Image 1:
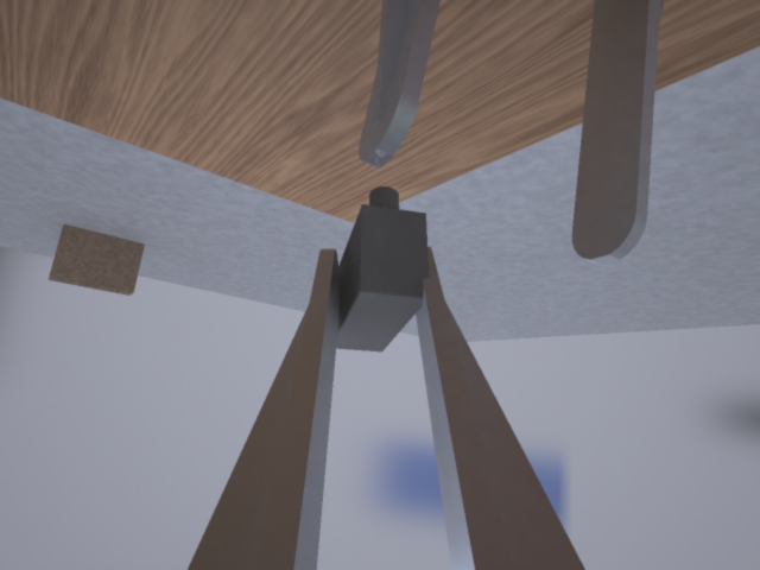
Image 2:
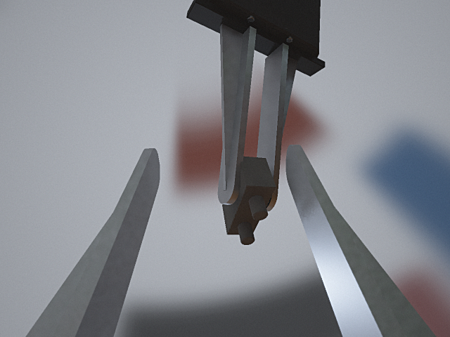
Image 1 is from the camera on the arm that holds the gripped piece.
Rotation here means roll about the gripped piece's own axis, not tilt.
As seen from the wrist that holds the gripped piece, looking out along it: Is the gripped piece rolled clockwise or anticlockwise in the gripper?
Clockwise
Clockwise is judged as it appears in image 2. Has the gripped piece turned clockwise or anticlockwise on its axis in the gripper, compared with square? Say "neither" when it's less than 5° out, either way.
Anticlockwise
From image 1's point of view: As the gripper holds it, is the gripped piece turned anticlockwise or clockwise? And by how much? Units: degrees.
14° clockwise
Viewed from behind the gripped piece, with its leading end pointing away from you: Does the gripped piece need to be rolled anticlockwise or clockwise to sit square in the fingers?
Anticlockwise
